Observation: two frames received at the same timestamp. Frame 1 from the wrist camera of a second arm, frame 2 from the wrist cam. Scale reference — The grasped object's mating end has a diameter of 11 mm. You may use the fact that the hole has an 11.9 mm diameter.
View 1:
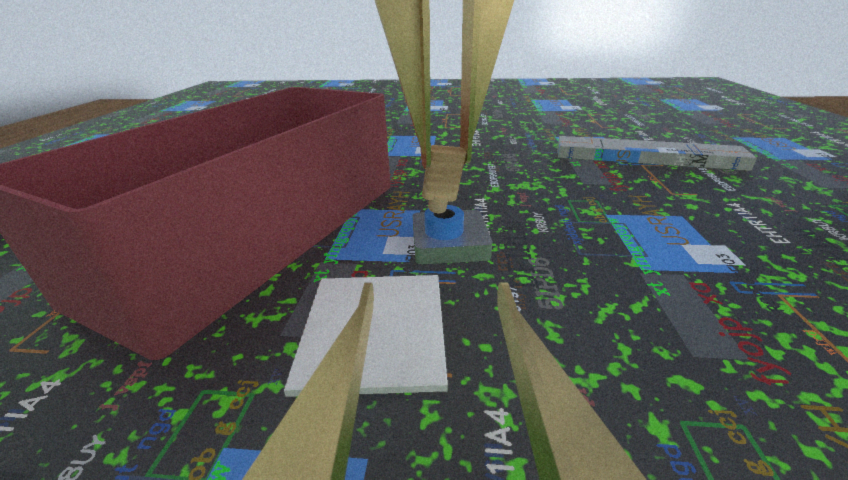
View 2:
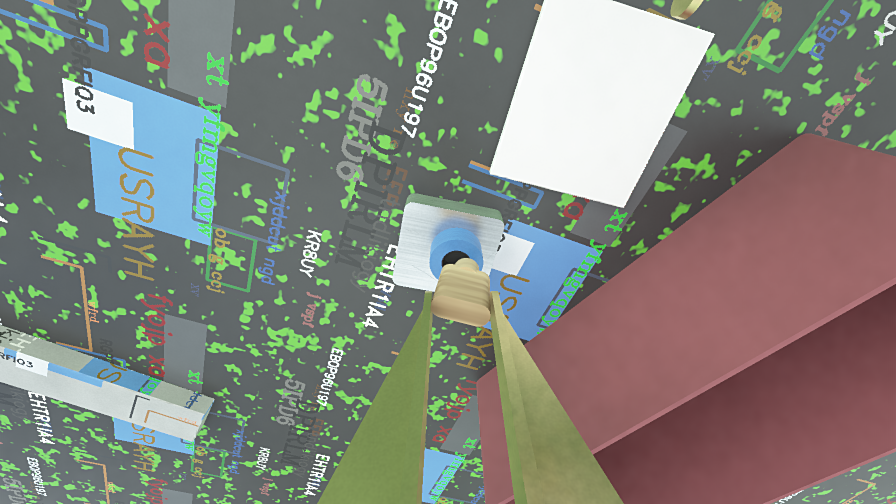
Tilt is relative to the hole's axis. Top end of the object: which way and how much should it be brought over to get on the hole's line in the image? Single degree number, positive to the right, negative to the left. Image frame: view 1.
-9°
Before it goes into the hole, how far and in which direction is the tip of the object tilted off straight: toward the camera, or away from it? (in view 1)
9° away from the camera
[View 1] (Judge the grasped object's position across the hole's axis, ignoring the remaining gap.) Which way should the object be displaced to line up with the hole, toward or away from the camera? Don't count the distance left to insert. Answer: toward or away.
away
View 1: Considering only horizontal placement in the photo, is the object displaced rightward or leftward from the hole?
It's displaced leftward.
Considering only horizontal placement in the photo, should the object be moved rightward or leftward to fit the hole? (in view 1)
It should be moved rightward.
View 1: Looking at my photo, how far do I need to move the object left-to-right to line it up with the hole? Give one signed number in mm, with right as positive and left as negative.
+4.2 mm
